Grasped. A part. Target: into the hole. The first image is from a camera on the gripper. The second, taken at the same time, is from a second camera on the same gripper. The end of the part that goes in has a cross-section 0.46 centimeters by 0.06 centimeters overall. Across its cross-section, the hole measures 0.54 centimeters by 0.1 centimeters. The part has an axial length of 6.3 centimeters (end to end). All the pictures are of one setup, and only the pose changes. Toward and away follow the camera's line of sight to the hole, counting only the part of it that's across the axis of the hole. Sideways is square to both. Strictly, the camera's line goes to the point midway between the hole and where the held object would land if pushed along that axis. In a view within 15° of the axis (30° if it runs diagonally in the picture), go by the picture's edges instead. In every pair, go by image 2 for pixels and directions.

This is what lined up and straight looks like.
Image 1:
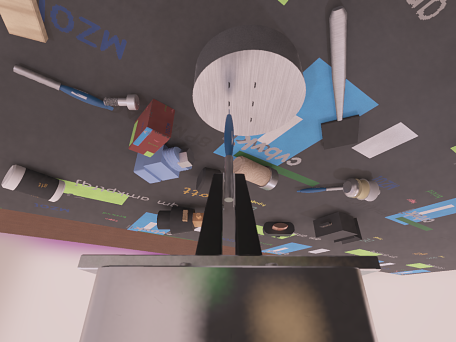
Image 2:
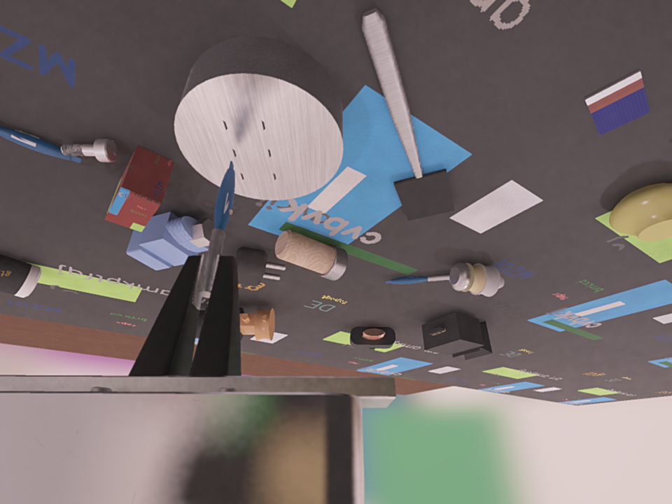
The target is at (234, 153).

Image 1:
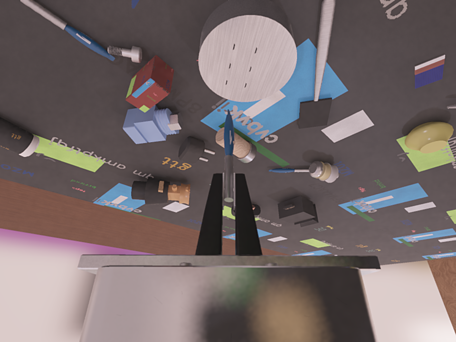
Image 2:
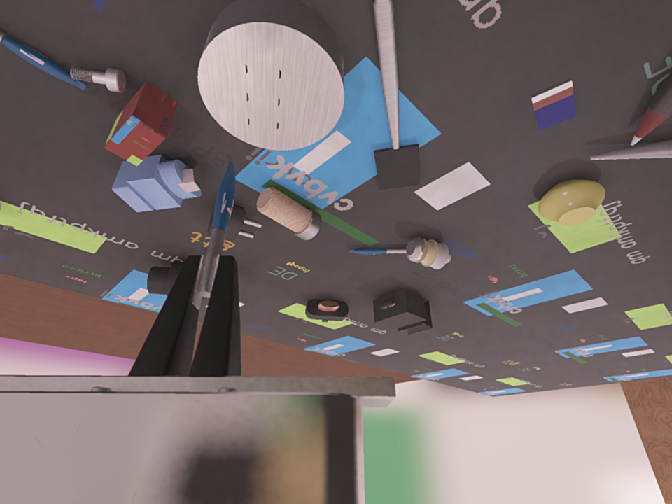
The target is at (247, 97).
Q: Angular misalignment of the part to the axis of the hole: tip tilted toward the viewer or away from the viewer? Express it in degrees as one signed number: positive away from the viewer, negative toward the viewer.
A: 0

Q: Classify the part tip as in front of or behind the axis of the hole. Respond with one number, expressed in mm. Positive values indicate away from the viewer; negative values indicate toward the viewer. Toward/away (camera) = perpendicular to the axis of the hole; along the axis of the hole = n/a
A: -0.8
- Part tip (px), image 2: (232, 163)
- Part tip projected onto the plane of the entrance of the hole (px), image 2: (246, 95)

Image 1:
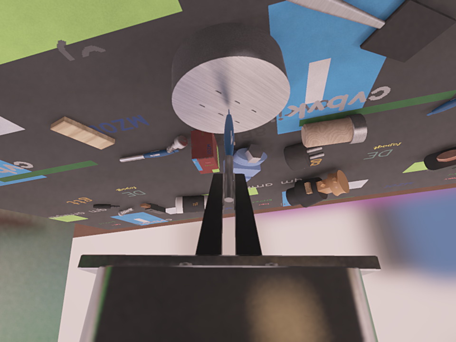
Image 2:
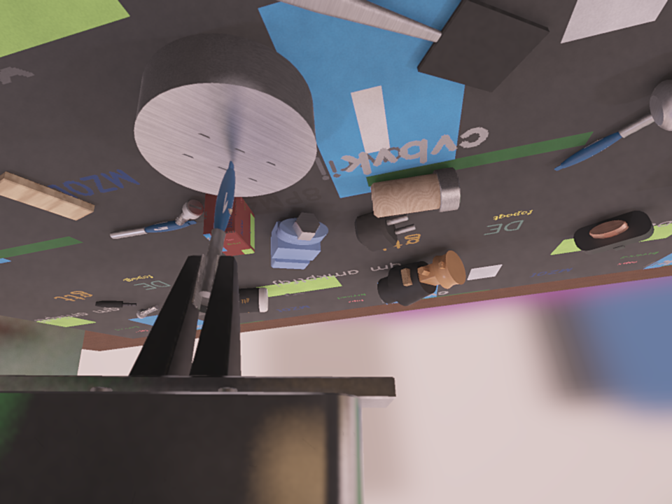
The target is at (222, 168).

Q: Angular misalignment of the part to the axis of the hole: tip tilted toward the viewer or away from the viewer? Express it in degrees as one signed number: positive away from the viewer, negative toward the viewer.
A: 6

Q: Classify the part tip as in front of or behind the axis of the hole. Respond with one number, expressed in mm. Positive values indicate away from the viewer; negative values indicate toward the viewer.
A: -5.2
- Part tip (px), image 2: (232, 163)
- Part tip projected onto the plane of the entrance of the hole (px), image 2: (232, 162)
